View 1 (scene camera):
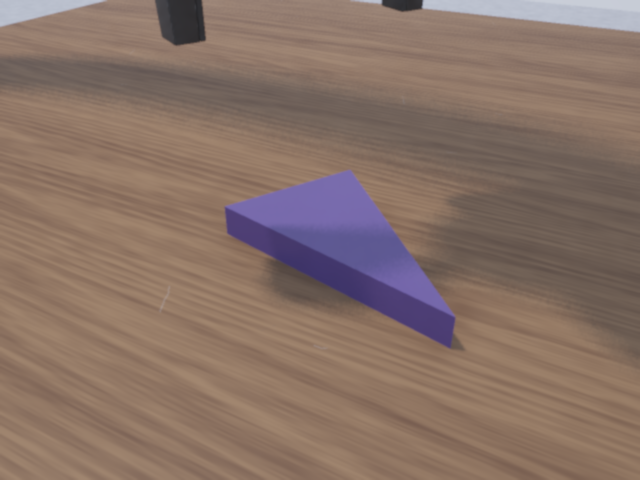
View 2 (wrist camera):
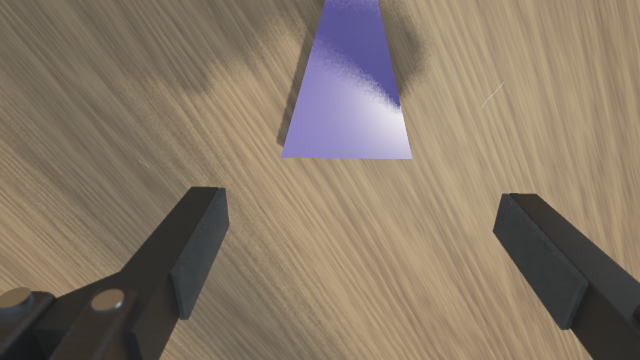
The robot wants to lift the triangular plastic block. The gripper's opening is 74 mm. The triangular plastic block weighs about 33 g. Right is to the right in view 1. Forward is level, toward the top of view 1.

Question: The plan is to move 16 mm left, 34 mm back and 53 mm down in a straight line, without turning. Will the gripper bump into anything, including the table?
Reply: No
